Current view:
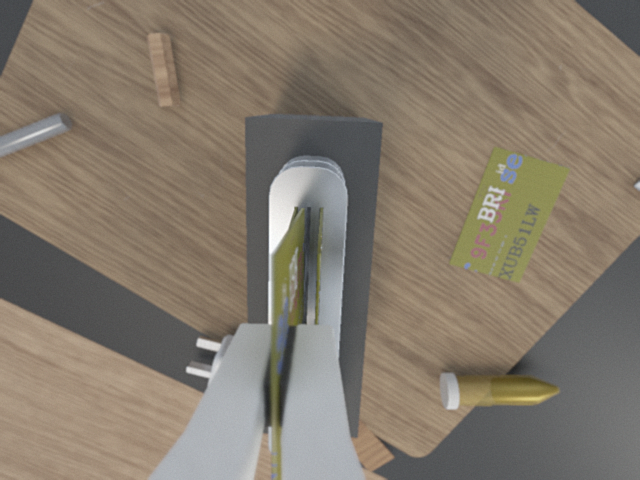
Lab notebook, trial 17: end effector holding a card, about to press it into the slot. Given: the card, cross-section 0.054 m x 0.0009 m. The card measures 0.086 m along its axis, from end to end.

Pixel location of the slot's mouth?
[306, 274]

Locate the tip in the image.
[302, 283]

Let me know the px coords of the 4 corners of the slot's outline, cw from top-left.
[306, 209], [310, 209], [306, 334], [302, 334]

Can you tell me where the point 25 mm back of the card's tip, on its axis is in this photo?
[298, 304]

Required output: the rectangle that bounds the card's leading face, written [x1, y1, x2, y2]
[301, 211, 304, 351]

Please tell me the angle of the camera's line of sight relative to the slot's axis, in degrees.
22°

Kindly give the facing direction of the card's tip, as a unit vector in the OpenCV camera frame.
[0.01, -0.16, 0.99]

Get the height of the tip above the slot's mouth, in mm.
14.7 mm

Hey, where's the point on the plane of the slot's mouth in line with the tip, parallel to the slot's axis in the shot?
[304, 268]

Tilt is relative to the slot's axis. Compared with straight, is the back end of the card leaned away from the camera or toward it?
Toward the camera

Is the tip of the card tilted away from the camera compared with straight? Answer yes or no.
yes

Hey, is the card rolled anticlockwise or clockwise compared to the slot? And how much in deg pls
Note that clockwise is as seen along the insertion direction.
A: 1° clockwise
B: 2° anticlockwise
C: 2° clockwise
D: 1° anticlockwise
B

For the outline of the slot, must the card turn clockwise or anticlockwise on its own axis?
Clockwise
